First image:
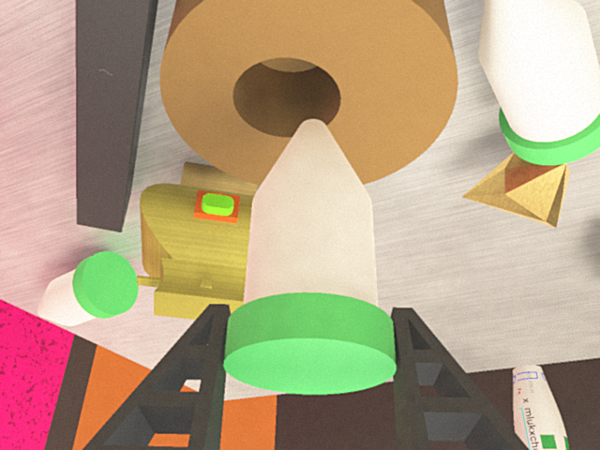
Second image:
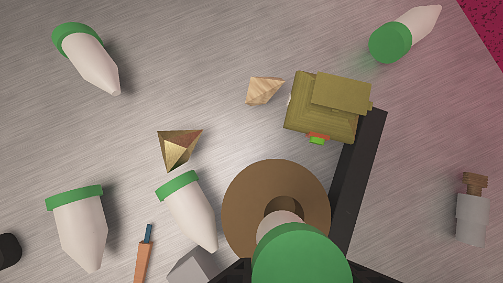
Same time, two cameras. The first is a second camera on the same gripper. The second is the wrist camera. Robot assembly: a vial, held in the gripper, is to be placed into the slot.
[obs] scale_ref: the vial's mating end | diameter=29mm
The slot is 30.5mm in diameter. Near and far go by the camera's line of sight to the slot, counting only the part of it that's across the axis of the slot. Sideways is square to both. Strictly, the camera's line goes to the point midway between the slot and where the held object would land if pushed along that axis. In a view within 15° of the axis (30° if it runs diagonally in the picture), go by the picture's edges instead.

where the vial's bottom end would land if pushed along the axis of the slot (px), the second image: [274, 217]
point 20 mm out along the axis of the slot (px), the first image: [284, 155]
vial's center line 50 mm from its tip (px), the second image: [291, 259]
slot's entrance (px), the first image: [286, 100]
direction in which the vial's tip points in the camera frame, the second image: [0.00, 0.12, 0.99]
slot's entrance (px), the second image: [284, 216]
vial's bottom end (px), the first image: [313, 128]
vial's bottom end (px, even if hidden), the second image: [276, 222]
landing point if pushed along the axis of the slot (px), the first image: [313, 98]
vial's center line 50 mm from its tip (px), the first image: [310, 298]
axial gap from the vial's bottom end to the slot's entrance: 11.4 mm
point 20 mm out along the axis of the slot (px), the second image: [289, 225]
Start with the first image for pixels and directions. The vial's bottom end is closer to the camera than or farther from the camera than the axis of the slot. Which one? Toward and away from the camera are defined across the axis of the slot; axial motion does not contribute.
closer
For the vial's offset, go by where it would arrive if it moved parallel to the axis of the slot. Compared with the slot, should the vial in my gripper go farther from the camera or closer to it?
It should go farther from the camera.
